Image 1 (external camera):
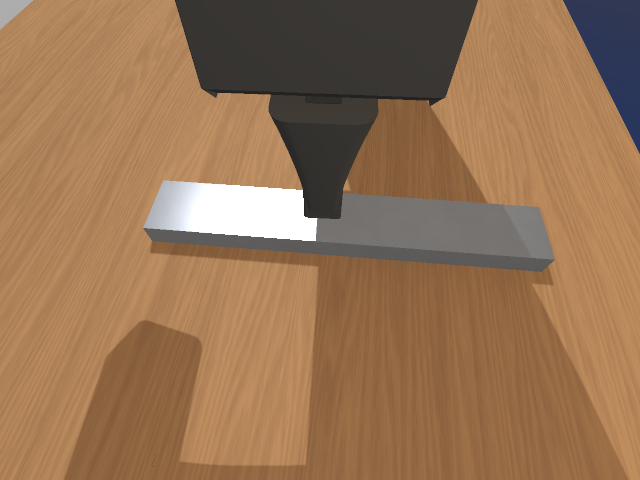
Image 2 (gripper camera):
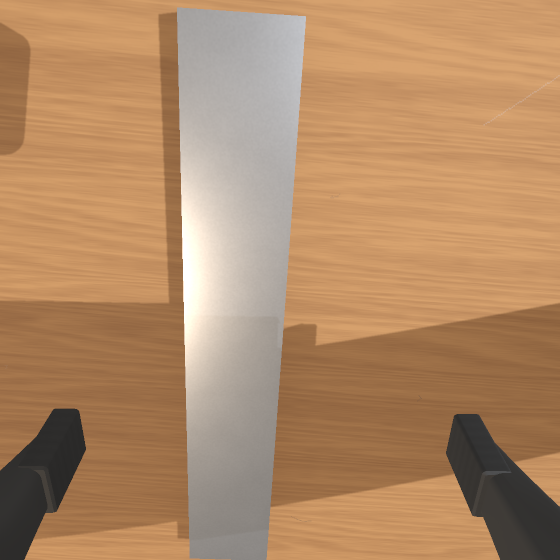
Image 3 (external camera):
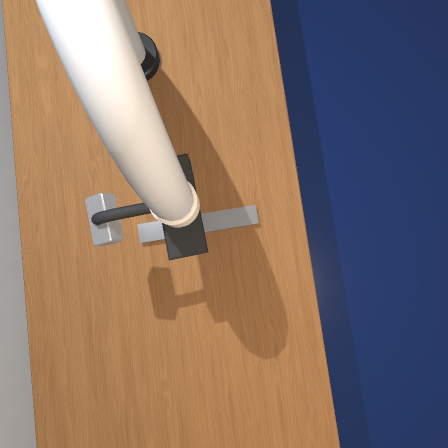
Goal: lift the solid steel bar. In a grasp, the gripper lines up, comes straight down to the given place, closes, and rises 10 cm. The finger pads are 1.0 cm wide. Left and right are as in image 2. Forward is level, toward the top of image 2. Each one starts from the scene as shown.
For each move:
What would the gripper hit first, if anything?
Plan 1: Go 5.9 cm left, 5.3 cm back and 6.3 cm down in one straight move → The solid steel bar
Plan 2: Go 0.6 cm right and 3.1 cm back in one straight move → Nothing
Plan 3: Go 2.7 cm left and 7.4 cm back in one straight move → Nothing
